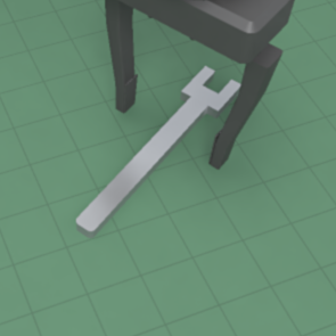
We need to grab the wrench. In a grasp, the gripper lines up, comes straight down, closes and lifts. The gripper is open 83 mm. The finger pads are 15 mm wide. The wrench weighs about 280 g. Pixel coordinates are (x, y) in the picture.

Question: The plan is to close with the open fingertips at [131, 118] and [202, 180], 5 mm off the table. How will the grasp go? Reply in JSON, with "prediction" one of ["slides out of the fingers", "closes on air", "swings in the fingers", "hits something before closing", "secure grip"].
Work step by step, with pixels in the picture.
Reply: Way in: clear.
The fingers overlap it by 5 mm from their tips.
Width at the pads: 19 mm
Once gripped, the pads press on it head-on.
Weight: about 280 g
Center of mass: [164, 142], 3 mm horizontally from the middle of where it's gripped
The pads can hold that.
Answer: {"prediction": "secure grip"}
